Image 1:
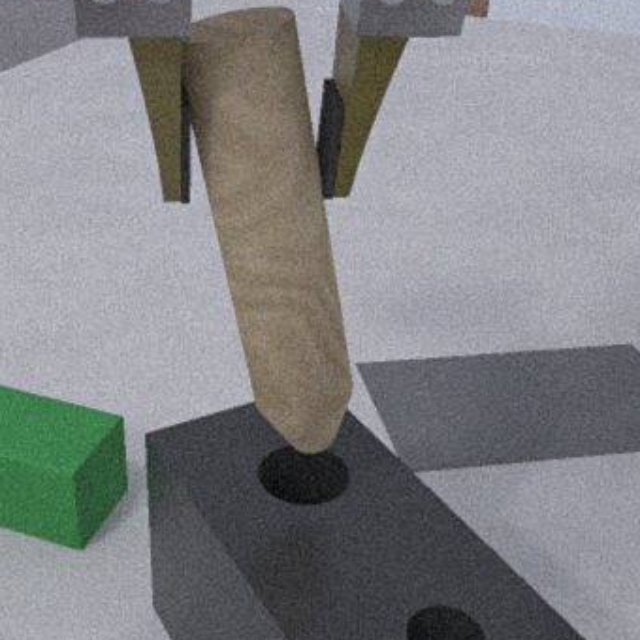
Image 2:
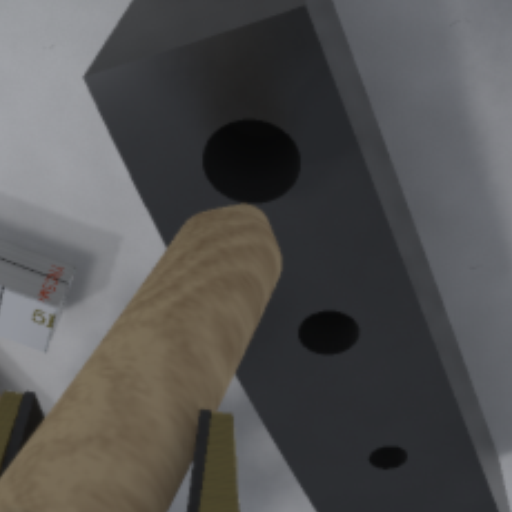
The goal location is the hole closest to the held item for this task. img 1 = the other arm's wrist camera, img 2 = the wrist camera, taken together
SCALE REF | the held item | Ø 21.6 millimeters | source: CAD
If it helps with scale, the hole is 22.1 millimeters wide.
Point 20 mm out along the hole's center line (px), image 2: x=244, y=210
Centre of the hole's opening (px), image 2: x=251, y=162
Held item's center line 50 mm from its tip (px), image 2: x=160, y=373
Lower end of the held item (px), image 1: x=312, y=439
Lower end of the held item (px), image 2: x=247, y=223
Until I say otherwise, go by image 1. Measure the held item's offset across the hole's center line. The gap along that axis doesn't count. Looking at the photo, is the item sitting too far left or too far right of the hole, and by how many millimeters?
Too far right, 2 mm
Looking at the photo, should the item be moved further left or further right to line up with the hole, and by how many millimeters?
Further left, 2 mm
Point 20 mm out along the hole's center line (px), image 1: x=308, y=406
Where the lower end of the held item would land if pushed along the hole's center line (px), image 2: x=252, y=186
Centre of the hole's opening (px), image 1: x=303, y=473
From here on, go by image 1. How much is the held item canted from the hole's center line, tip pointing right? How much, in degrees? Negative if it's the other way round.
12
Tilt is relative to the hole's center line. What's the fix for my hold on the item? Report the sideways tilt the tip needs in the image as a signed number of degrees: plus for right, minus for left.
-12°
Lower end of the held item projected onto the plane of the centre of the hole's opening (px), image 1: x=309, y=491
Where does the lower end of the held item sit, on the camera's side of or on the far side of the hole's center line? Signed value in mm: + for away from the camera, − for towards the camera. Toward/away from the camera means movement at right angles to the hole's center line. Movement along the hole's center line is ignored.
-6
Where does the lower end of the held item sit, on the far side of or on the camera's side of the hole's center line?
Camera's side
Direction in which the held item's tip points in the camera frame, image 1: [0.18, 0.84, 0.51]
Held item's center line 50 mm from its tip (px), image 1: x=274, y=239
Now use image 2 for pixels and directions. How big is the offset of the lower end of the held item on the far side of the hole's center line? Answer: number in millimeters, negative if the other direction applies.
6
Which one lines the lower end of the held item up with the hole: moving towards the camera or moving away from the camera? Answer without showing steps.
Towards
